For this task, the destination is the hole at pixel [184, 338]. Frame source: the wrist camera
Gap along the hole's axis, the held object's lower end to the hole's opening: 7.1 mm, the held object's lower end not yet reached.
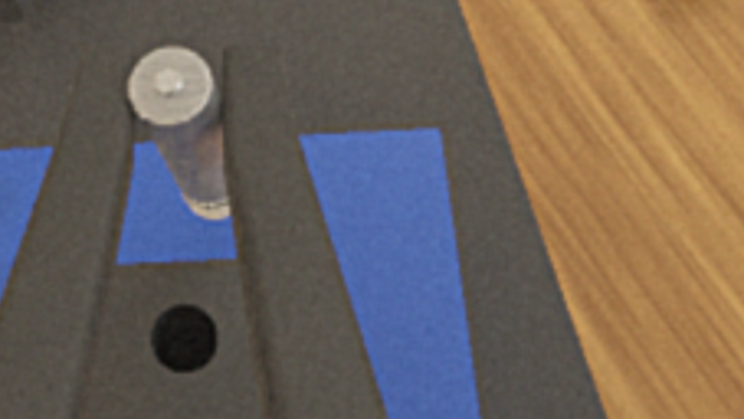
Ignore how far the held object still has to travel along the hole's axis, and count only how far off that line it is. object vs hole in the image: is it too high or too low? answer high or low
high
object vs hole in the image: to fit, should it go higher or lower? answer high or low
low
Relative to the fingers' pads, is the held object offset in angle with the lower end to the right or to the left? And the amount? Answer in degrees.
10 deg right
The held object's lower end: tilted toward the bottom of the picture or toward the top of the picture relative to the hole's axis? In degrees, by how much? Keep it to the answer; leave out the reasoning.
2 deg down
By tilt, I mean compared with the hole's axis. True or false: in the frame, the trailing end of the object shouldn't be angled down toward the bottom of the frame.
False
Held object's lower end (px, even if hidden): (216,188)
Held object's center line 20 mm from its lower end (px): (197,147)
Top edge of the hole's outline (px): (184,303)
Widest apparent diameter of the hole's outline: 70 px
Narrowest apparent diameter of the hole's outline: 67 px
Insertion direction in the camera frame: [0.04, 0.41, 0.91]
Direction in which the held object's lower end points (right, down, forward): [0.15, 0.43, 0.89]
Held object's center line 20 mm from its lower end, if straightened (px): (212,150)
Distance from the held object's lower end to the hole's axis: 23.3 mm
